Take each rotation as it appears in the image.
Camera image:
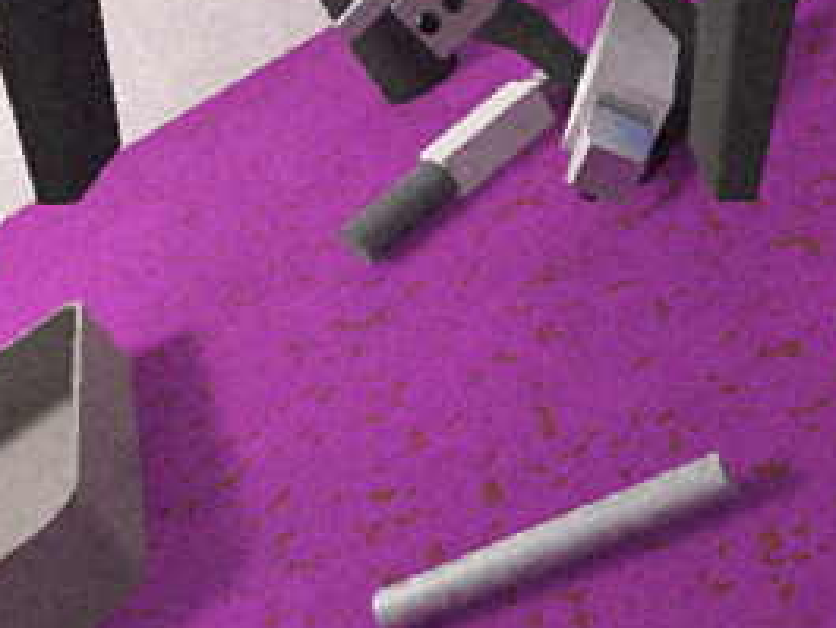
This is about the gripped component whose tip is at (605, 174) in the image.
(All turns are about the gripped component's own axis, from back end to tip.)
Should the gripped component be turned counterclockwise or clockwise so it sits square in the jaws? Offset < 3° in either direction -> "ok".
clockwise
